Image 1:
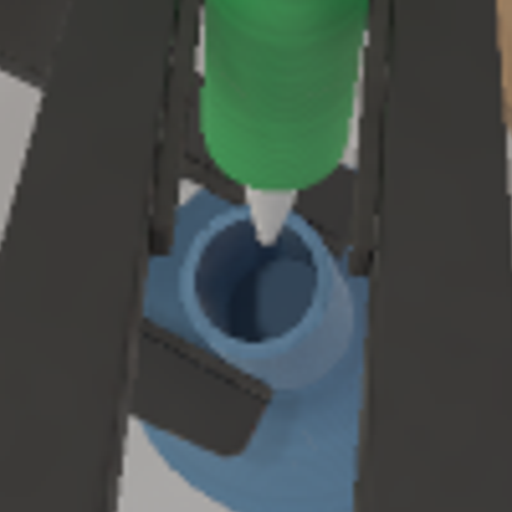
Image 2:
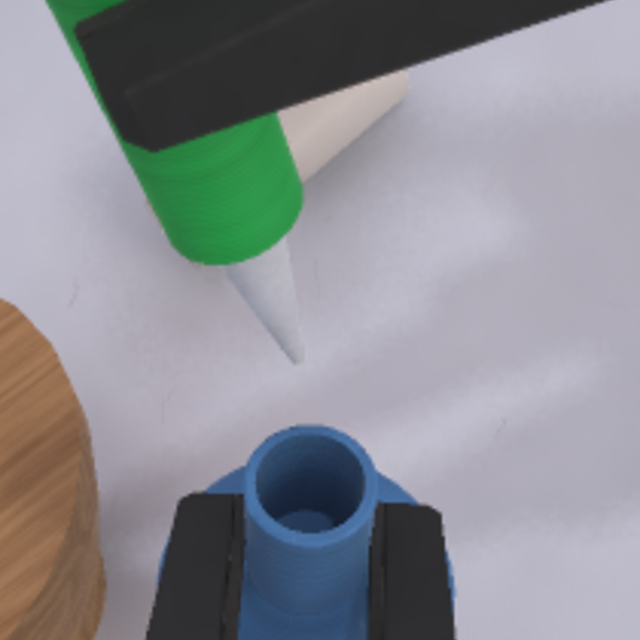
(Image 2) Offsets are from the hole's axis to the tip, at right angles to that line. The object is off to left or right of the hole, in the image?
Left
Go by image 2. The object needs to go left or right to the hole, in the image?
Right
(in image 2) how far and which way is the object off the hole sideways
1.6 mm left
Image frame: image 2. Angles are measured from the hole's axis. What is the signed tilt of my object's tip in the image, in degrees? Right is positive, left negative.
14.9°
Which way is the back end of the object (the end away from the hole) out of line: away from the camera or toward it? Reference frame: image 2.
Away from the camera
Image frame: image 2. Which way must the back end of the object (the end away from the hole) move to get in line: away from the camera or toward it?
Toward it
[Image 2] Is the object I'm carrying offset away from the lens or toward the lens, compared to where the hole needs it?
It's offset away from the lens.
